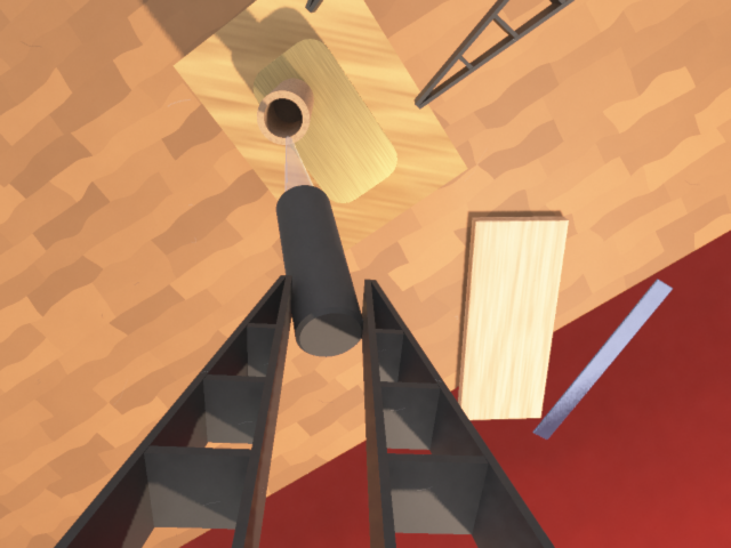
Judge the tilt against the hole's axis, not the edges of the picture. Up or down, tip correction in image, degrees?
Down 18.5°

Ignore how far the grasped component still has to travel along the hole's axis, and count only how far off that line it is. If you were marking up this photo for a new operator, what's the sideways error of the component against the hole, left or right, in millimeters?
Right, 2 mm

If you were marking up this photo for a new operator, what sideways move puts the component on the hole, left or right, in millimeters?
Left, 2 mm

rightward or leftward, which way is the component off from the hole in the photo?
rightward

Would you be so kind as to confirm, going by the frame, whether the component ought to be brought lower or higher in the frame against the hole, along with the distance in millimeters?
Higher, 6 mm

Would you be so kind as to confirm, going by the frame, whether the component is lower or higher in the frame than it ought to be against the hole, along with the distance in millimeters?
Lower, 6 mm

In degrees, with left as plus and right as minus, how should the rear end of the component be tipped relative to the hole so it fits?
+8.2°

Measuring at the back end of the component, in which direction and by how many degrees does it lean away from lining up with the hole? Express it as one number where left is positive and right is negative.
-8.2°

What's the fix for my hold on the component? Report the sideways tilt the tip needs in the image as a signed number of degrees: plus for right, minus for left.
8.2°
